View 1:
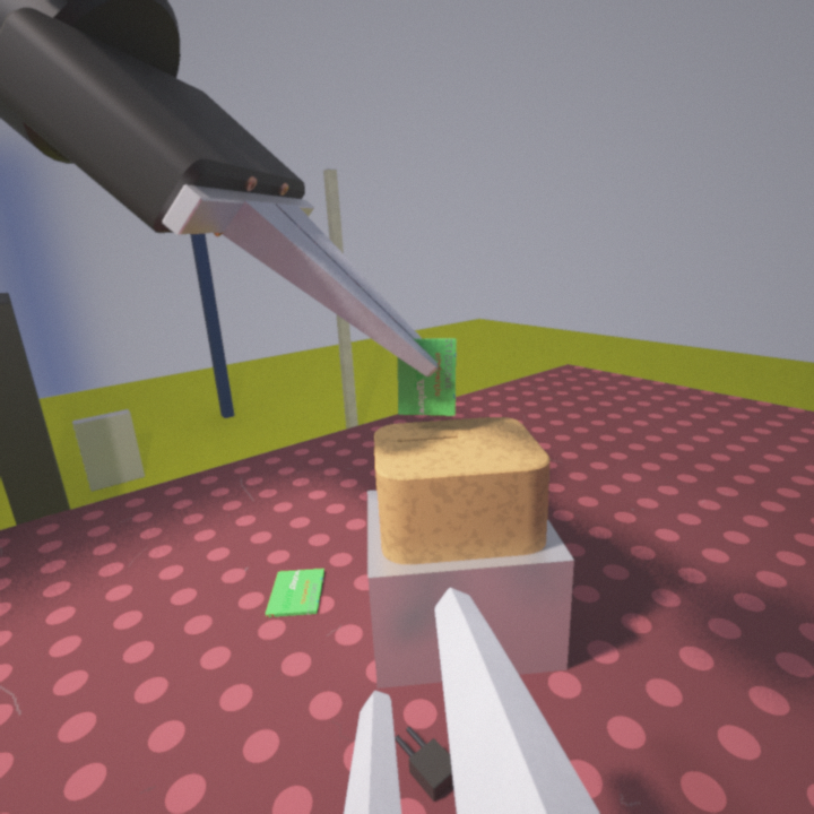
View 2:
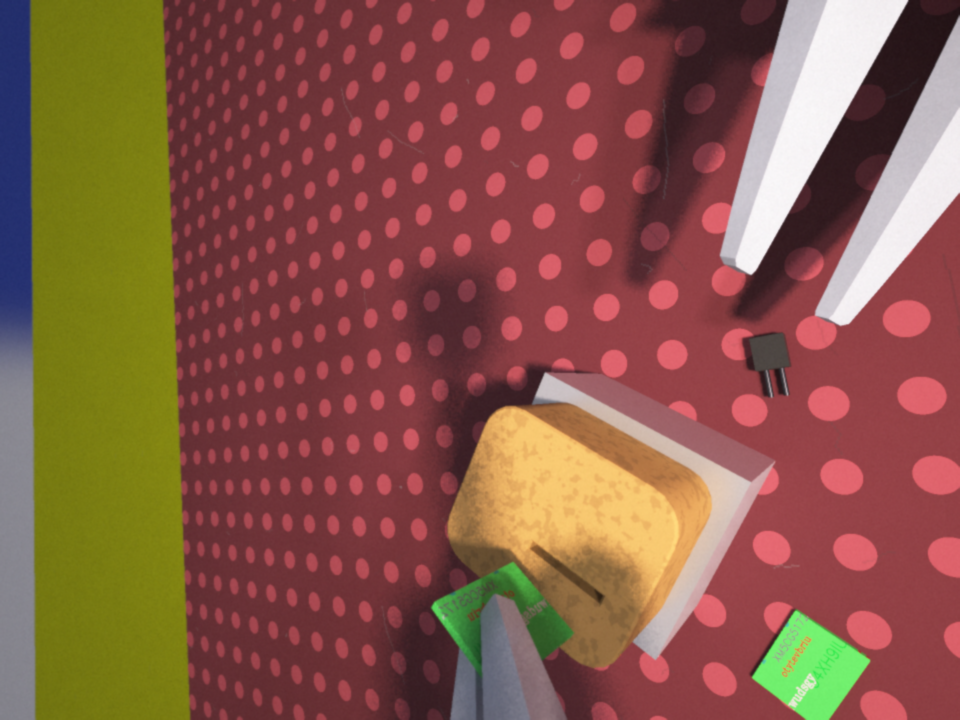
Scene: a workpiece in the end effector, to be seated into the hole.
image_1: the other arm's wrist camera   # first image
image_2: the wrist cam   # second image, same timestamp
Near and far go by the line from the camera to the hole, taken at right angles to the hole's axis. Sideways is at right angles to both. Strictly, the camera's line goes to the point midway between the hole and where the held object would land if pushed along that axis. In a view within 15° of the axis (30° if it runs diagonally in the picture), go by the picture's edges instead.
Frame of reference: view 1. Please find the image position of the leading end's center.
(426, 414)
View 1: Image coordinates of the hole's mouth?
(428, 438)
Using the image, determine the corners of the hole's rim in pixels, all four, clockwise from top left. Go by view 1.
(399, 439), (457, 434), (458, 437), (399, 441)
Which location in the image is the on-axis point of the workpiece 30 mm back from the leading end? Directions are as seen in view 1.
(426, 343)
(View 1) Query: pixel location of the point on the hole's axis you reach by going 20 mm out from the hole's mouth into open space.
(427, 392)
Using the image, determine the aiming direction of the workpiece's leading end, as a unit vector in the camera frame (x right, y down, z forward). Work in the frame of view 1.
[0.01, 0.97, 0.25]
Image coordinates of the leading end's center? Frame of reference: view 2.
(541, 598)
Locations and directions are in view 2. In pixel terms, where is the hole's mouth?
(563, 571)
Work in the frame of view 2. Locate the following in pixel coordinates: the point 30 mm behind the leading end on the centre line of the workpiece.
(469, 644)
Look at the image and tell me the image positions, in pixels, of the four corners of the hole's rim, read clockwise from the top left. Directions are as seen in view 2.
(531, 541), (602, 596), (598, 604), (528, 549)
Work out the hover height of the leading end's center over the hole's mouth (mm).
8 mm
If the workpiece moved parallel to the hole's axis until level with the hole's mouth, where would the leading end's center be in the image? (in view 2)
(555, 588)
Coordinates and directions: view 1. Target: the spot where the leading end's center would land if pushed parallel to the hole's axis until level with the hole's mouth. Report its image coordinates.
(427, 432)
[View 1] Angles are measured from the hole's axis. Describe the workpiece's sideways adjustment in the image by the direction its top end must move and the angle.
Left, 2.0°
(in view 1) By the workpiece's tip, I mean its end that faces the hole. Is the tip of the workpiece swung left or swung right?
It's swung left.
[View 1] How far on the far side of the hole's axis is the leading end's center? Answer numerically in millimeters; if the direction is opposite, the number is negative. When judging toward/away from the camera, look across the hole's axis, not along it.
6
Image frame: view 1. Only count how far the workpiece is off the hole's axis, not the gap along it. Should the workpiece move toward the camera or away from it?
toward
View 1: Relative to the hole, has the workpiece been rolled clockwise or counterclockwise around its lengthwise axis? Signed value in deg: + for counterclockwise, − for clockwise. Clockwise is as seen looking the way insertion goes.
-10.6
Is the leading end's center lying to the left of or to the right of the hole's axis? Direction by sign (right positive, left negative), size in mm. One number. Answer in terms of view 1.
-1
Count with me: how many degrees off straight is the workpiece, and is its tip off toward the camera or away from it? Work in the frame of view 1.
3.7 degrees, toward the camera.
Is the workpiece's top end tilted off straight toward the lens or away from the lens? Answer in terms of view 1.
Away from the lens, 3.7 degrees.
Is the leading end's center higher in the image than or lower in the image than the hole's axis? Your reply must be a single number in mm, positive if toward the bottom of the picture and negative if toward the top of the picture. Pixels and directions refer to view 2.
3
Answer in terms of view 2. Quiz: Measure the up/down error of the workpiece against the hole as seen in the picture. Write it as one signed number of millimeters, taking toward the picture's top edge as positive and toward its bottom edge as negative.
-3 mm
